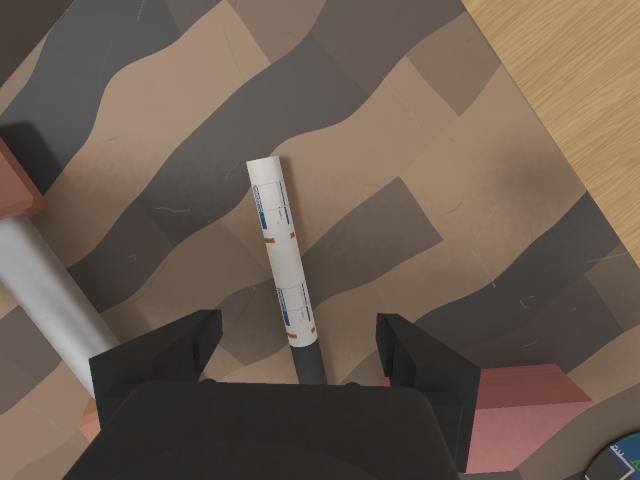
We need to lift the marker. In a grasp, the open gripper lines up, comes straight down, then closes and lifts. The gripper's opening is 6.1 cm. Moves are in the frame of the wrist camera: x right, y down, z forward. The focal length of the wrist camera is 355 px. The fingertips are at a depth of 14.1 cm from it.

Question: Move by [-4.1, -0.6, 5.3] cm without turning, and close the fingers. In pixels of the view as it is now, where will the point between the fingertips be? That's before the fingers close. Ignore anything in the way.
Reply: [230, 290]

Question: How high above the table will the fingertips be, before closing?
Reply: 0.6 cm

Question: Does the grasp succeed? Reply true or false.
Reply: false
